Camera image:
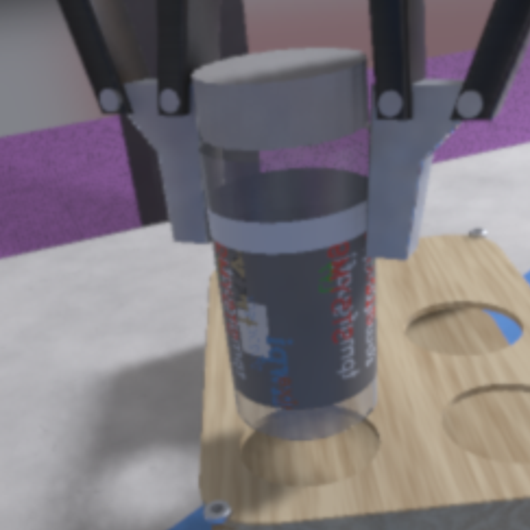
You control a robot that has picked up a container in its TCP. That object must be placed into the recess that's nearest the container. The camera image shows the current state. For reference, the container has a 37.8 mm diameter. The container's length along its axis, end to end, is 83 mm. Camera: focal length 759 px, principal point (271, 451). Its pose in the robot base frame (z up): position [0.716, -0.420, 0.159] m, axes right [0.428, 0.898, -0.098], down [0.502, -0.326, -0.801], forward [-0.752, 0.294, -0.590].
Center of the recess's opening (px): (309, 442)
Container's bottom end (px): (306, 403)
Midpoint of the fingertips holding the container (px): (292, 244)
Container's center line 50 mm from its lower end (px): (291, 221)
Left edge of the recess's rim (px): (239, 448)
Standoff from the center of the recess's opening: 12.3 mm
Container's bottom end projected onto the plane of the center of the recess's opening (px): (310, 441)

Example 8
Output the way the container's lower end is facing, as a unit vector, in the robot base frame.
[0.00, 0.00, -1.00]

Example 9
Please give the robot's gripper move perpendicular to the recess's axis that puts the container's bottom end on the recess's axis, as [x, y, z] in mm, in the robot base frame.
[0.4, -0.5, 0.0]

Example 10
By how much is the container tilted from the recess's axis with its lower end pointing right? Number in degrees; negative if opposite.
0
